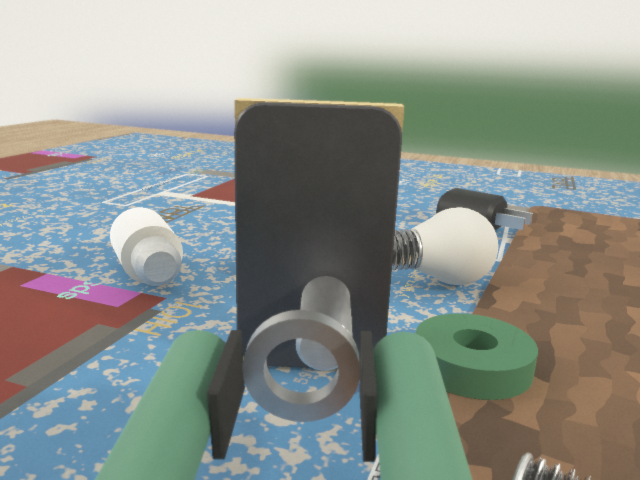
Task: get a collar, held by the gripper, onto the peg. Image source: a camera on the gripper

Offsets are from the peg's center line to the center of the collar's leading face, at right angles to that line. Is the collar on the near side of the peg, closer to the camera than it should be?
Yes
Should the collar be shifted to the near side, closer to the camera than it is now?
No
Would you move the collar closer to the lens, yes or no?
No
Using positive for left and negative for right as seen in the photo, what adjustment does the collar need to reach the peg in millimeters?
-5 mm
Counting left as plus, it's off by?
5 mm
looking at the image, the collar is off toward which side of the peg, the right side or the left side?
the left side
